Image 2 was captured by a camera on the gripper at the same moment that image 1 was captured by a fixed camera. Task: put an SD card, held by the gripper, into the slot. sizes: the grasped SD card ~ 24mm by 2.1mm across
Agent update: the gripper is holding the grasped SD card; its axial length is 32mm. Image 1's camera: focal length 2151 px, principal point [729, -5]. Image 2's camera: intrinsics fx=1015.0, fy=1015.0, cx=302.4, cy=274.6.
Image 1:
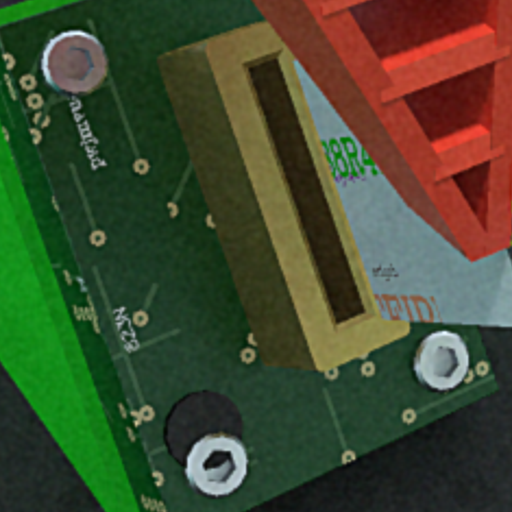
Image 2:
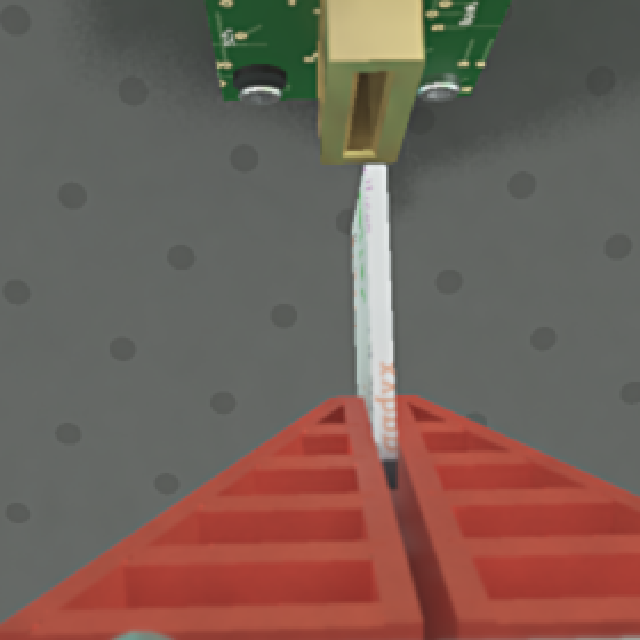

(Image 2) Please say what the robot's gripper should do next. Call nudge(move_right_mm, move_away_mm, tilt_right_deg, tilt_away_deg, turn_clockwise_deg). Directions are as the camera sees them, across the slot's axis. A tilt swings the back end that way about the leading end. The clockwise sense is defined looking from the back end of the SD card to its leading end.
nudge(0.2, 0.2, 0, 0, 0)
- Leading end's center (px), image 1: [347, 186]
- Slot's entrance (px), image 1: [309, 191]
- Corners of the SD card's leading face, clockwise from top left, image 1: [292, 61], [313, 53], [402, 310], [381, 319]
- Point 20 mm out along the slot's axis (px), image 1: [399, 184]
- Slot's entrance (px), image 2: [366, 118]
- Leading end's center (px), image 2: [367, 198]
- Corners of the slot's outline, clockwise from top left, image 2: [359, 74], [388, 73], [371, 154], [347, 155]
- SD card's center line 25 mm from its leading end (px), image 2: [375, 423]
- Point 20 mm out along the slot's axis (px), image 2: [372, 290]
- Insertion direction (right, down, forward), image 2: [-0.02, -0.98, 0.22]
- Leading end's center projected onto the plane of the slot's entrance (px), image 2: [364, 118]
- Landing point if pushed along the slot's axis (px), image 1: [306, 190]
